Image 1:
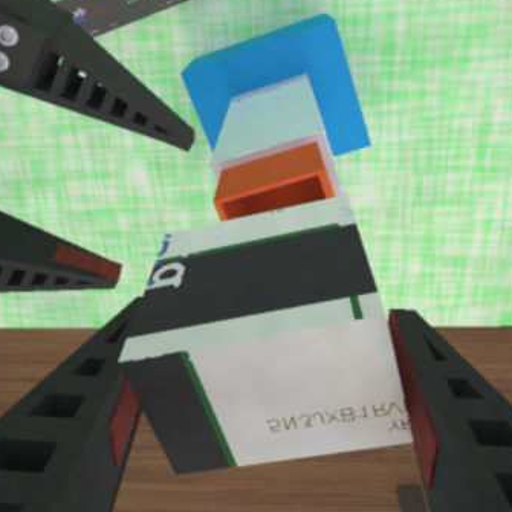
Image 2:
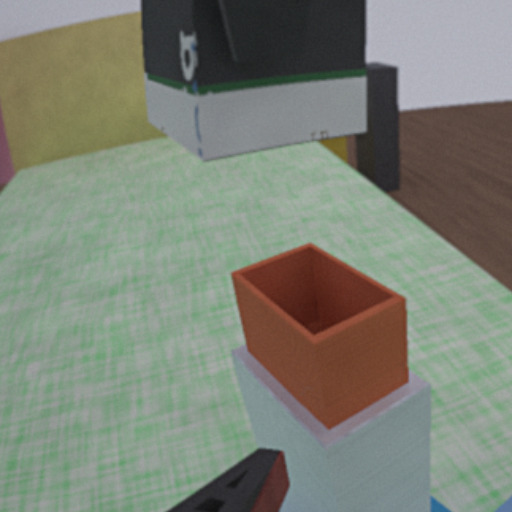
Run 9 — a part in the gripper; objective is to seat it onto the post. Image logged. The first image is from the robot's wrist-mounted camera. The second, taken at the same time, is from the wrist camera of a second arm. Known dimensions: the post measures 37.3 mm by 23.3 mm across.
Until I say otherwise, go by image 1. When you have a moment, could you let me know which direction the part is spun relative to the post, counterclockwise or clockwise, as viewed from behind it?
Clockwise
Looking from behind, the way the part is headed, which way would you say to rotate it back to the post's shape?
Counterclockwise.
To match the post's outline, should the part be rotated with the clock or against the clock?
against
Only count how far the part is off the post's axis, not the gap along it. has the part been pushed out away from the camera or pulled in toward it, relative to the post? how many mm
pulled in toward the camera, 10.7 mm
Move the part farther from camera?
Yes
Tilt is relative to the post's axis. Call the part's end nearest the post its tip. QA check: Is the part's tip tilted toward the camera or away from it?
The tip is tilted 2° toward the camera.
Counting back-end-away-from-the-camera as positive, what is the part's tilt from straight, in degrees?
2 degrees
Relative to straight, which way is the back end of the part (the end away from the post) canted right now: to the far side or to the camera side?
Far side
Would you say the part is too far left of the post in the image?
Yes
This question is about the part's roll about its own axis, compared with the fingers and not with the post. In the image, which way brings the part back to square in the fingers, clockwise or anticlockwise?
clockwise
